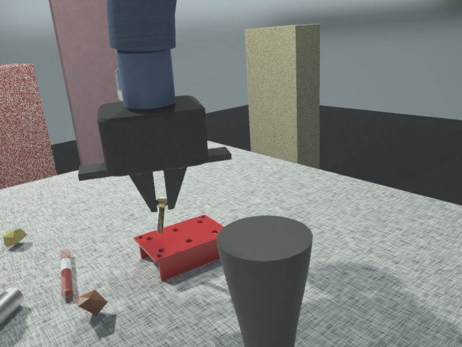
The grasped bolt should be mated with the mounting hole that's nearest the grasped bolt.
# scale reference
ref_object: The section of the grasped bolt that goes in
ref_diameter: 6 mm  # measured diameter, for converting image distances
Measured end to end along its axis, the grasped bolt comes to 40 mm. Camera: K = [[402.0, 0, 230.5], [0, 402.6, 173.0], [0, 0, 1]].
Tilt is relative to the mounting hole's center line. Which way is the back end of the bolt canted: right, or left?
It's canted right.
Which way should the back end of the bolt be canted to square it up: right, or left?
It should be canted left.
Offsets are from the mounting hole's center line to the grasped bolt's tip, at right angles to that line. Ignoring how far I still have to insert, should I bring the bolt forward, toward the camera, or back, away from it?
I should bring it forward.
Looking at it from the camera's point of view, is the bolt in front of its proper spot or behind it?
behind
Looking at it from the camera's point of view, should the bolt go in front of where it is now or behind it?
front
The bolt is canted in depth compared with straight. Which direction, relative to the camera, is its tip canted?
Away from the camera
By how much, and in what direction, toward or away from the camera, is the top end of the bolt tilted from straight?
20° toward the camera
